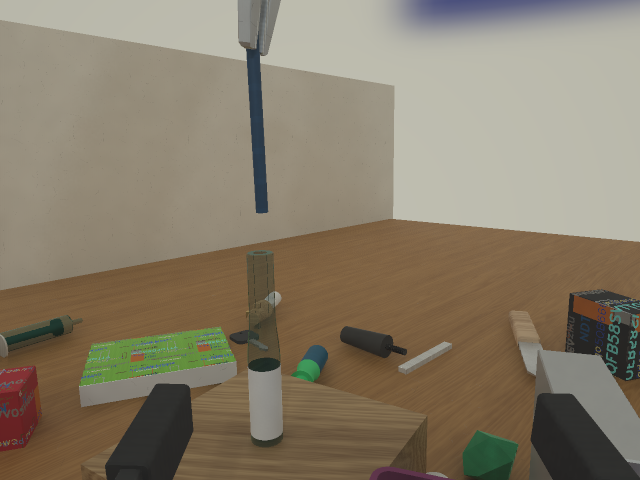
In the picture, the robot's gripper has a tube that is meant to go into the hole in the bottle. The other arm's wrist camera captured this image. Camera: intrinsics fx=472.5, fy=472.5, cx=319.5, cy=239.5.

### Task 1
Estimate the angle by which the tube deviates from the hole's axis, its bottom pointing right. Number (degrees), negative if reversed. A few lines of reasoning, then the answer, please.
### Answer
Bottom at (262, 212)
50 mm back along its center line: (256, 105)
If it were straight, that would be at (258, 106)
The difference has a component of 2.0 px left
At about 2.16 px/mm, that's 2.0 / 2.16 = 0.9 mm
Its rear end leans asin(0.9 / 50) = 1° that way, so its bottom points right
Answer: 1
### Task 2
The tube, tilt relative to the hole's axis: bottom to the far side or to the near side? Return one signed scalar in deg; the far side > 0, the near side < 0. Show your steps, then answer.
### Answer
If it were straight, the tube would be seen about 83° from end-on
It's seen about 81° from end-on
Its rear end leans 83 - 81 = 2° to the near side, so its bottom points to the far side
Answer: 2
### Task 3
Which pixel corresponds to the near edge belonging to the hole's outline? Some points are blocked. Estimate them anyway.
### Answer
(259, 253)
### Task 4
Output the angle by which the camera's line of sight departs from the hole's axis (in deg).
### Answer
79°
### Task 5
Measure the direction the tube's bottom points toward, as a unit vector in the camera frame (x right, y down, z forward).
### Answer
[0.03, 0.97, 0.22]
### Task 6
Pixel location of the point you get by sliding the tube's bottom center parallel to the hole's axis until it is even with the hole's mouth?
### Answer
(263, 250)
